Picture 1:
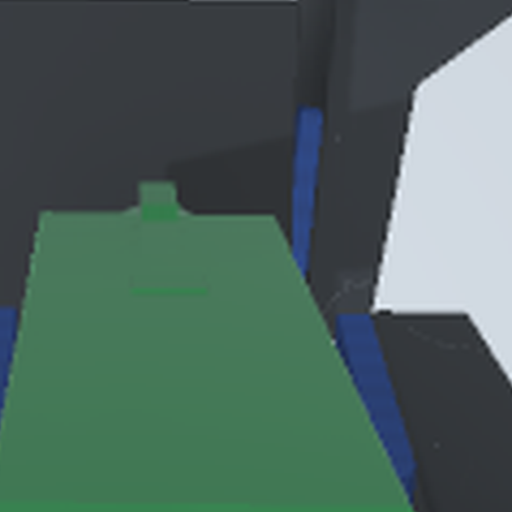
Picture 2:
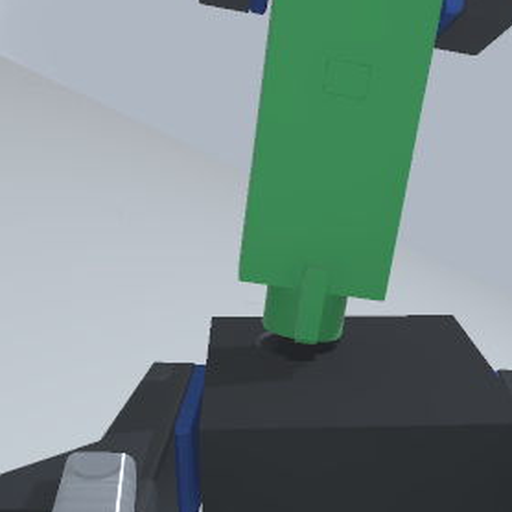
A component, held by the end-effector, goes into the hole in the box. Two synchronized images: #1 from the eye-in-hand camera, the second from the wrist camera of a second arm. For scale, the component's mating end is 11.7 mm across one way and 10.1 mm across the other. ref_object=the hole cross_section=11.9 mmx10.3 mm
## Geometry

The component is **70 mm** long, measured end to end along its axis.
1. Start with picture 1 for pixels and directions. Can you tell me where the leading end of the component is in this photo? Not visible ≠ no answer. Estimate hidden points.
(154, 264)
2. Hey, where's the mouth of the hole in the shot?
(147, 323)
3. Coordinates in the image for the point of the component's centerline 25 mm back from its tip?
(164, 350)
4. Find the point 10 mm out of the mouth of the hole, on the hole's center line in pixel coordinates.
(170, 344)
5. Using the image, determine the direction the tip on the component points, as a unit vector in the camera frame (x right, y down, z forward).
[-0.03, -0.28, 0.96]
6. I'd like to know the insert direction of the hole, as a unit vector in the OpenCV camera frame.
[-0.18, -0.18, 0.97]
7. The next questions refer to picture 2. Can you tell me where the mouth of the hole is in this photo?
(297, 341)
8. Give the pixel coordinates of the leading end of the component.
(301, 331)
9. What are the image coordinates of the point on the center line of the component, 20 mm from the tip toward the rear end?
(327, 169)
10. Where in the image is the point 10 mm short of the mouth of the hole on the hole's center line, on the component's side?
(298, 267)
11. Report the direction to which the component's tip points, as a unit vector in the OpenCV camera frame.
[-0.16, 0.95, 0.27]
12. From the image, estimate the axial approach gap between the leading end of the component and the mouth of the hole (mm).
3
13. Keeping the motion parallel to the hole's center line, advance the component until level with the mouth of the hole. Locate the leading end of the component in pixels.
(301, 355)
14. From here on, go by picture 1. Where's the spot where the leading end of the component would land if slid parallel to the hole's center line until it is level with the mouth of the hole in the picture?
(147, 259)
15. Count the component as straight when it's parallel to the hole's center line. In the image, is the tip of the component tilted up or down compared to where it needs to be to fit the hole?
up
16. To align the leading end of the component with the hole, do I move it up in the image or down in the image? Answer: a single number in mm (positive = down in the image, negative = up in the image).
5
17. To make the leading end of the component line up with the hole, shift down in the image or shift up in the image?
Down
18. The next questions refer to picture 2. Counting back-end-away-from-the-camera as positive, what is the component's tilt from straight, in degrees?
7 degrees
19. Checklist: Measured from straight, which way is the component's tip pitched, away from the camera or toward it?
The tip is pitched 7° toward the camera.
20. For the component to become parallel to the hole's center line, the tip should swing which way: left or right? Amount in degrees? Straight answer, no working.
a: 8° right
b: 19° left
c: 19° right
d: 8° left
a
